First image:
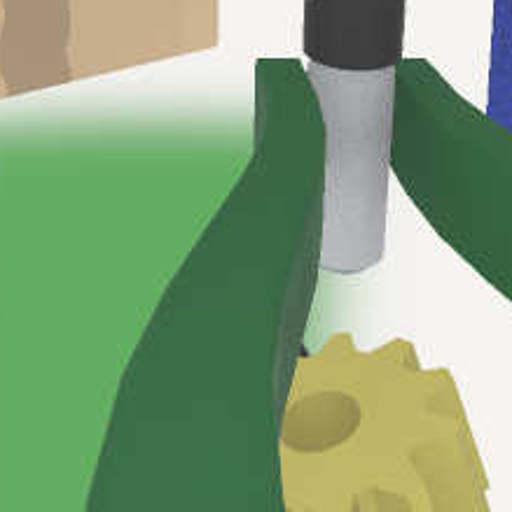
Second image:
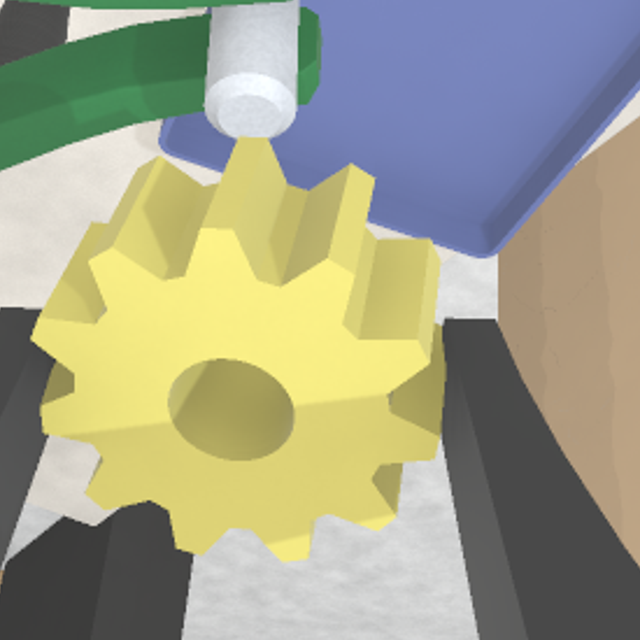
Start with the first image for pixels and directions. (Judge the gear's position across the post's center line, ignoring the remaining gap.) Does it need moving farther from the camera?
No.

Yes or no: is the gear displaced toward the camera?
No

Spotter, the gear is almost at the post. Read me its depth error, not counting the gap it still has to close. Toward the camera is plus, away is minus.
-2.2 mm

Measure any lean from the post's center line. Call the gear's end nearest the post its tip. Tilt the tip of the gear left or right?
Right

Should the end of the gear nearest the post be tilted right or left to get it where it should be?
right

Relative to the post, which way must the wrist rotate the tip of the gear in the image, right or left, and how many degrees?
Right, 20.2 degrees

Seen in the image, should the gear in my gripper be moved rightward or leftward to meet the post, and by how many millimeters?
Rightward, 2.1 mm
